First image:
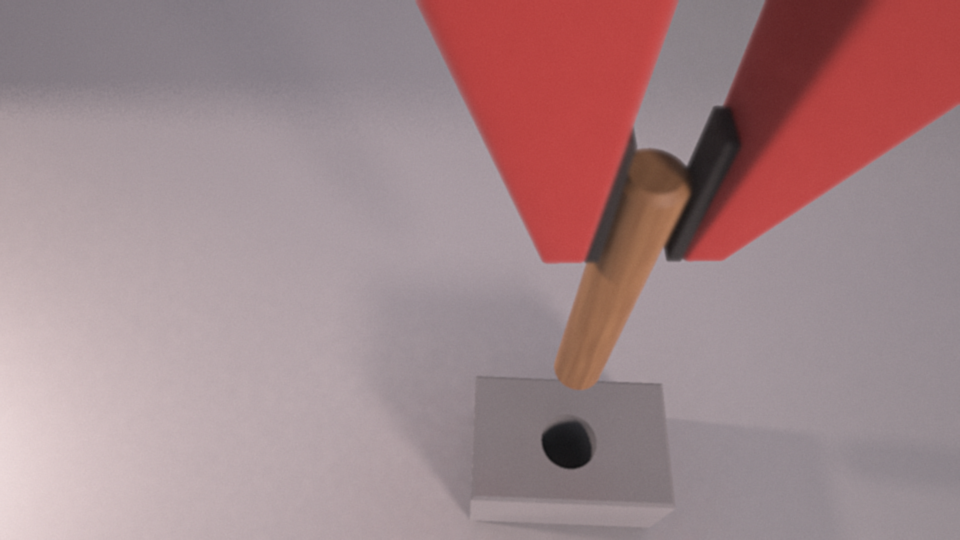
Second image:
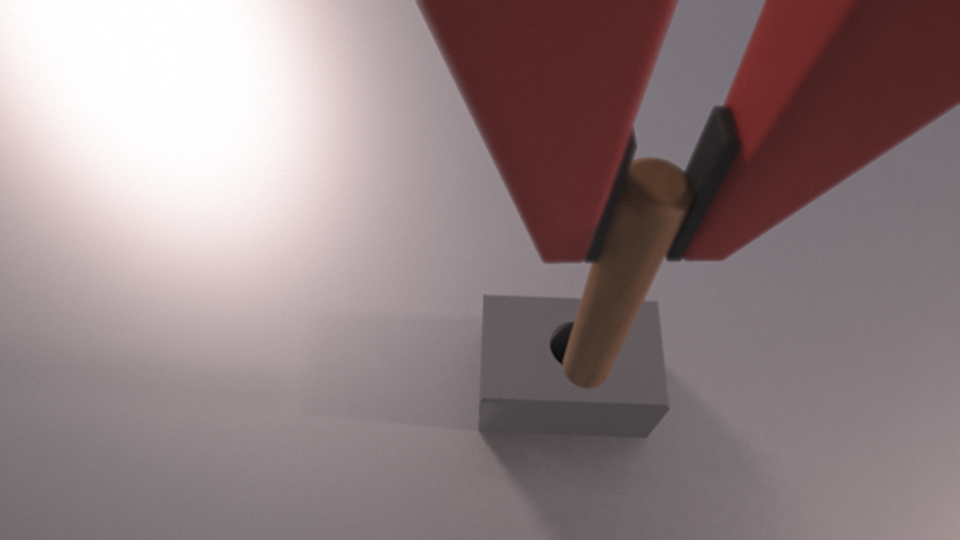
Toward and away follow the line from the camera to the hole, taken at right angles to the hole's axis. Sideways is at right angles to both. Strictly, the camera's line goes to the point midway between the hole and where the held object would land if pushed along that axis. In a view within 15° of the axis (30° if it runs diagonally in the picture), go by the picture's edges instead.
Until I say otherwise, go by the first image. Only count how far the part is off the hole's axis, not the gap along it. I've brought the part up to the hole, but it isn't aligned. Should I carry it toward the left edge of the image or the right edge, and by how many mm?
The right edge, 4.6 mm
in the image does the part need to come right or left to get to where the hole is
right
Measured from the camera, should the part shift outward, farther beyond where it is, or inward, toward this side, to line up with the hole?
Inward
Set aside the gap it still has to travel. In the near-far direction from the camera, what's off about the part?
It's too far from the camera.
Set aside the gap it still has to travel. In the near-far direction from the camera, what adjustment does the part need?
Move it nearer the camera.
